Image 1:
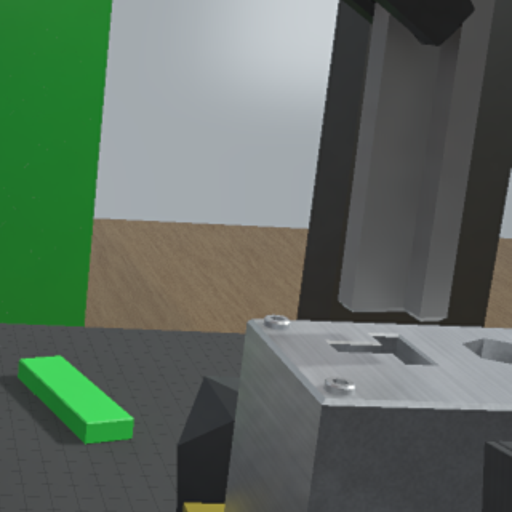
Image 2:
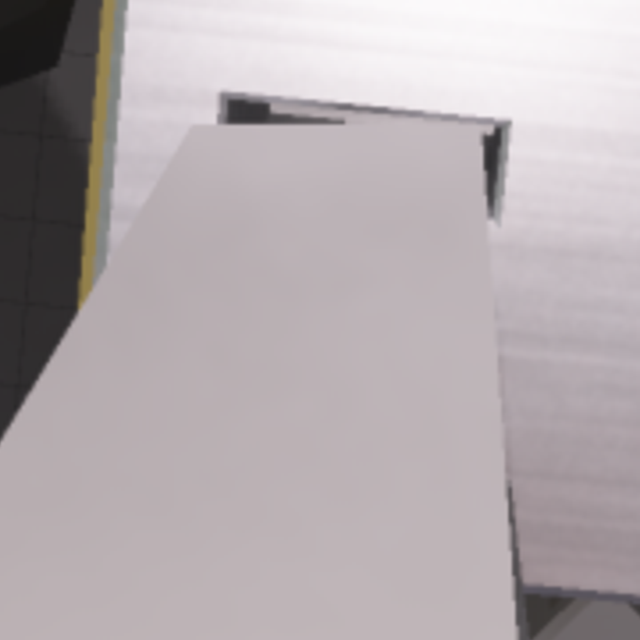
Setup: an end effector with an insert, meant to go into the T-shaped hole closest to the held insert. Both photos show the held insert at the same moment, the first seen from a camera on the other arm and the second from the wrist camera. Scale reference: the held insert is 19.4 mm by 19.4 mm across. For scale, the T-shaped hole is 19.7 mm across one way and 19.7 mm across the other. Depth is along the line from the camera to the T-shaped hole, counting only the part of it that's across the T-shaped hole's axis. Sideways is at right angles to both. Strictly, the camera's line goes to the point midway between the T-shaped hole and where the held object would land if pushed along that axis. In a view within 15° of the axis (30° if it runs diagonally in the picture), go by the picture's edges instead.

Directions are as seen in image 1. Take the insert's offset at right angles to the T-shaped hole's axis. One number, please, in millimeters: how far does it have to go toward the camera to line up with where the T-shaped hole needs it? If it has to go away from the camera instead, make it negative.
+0.8 mm

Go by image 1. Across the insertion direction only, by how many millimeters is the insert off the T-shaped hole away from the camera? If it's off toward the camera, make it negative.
+0.8 mm

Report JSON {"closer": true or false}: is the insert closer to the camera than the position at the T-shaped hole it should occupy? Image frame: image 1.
{"closer": false}
